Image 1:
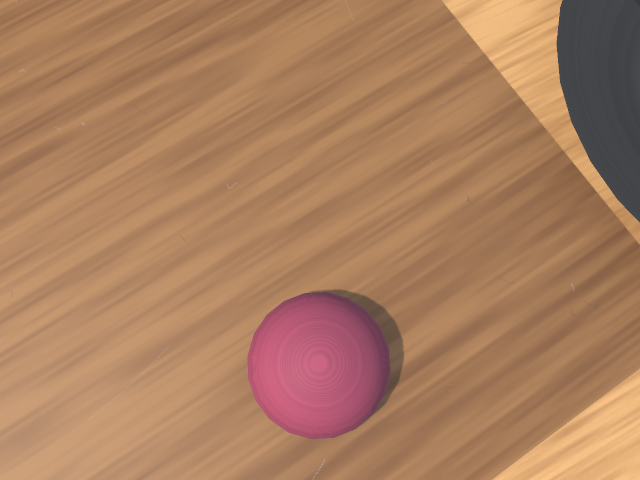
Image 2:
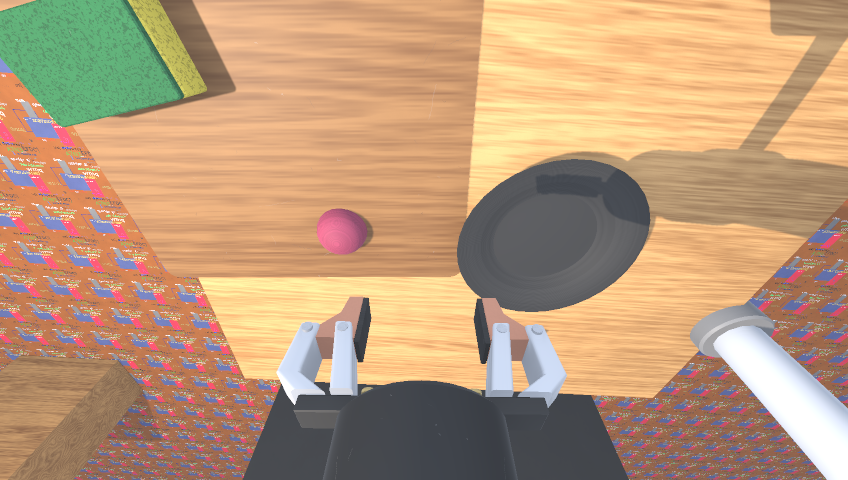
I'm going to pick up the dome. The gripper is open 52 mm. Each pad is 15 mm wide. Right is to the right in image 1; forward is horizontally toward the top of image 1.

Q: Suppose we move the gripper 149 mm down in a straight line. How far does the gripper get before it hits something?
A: All the way
